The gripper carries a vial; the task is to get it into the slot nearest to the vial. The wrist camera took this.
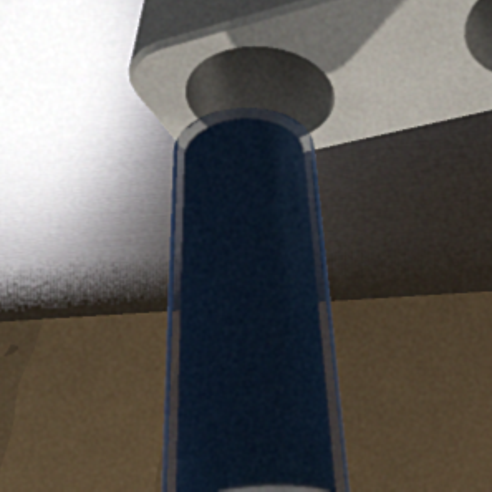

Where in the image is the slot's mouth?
(260, 98)
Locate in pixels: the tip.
(244, 148)
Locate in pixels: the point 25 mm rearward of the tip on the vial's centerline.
(248, 281)
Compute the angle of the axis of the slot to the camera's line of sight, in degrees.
50
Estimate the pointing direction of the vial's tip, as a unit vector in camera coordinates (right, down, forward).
[-0.07, -0.75, 0.66]
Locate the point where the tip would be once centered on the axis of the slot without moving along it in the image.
(255, 153)
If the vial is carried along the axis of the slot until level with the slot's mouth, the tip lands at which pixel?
(249, 92)
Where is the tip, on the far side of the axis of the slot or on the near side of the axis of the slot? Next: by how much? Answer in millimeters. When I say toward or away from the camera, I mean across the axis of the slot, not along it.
1.3 mm to the near side
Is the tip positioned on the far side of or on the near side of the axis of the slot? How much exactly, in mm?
1.3 mm to the near side
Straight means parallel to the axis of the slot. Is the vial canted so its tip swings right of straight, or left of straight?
Left
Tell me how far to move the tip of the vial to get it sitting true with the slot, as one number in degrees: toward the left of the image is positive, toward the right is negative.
-6°
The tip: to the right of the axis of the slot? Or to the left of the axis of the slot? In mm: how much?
2.0 mm left
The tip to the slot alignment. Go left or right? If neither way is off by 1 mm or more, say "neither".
Right
